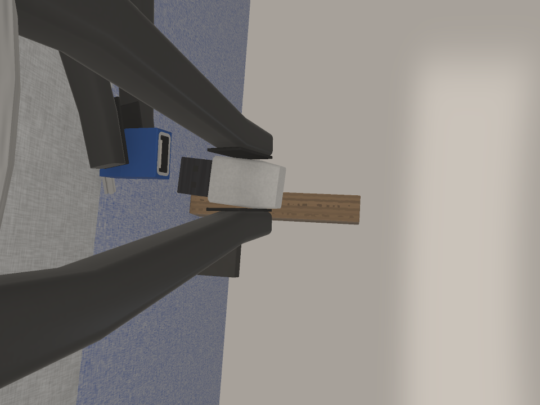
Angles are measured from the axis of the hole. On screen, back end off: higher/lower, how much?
Lower, 6°
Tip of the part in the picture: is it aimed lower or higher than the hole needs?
higher
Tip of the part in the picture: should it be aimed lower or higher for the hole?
lower
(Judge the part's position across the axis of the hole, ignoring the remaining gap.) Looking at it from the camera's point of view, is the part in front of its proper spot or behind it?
front
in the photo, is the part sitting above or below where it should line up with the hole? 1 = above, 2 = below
2
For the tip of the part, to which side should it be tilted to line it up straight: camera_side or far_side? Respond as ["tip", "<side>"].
["tip", "far_side"]
